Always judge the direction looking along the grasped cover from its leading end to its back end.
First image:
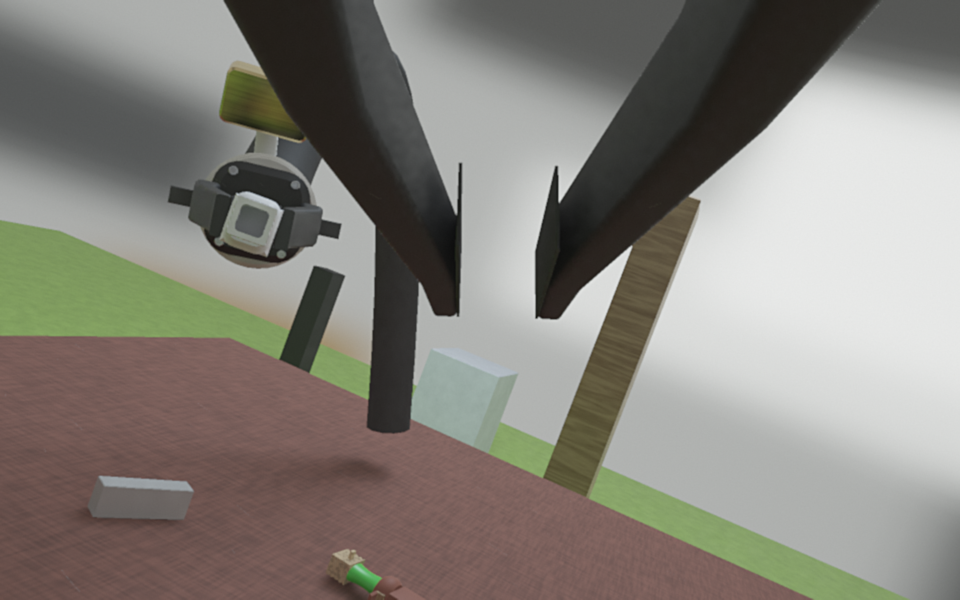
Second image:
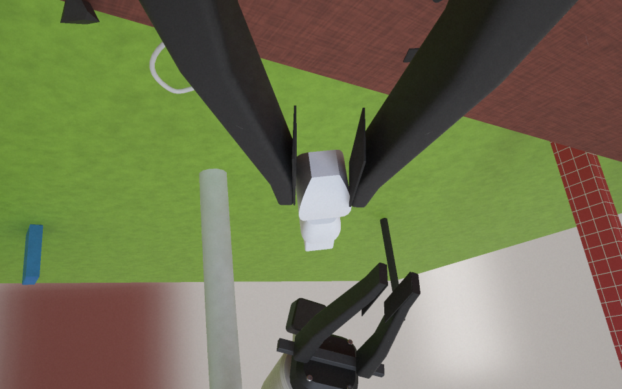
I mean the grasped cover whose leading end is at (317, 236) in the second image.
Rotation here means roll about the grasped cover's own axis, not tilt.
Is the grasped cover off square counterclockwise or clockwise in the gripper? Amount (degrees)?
clockwise, 8 deg
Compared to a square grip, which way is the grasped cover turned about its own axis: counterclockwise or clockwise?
clockwise
